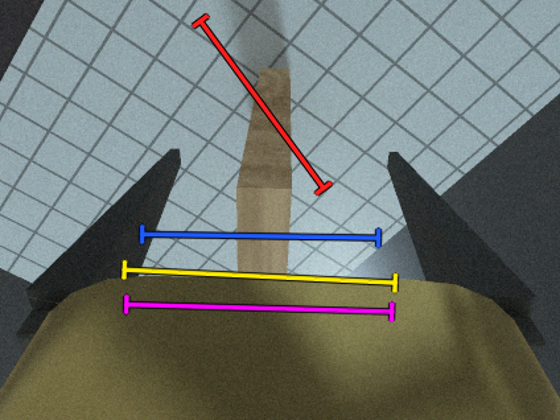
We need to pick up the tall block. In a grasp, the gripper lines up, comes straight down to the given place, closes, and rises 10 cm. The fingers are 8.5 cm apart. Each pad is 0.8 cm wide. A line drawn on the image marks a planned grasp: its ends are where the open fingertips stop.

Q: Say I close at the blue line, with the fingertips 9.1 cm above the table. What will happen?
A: It's held firmly, and lifts cleanly.
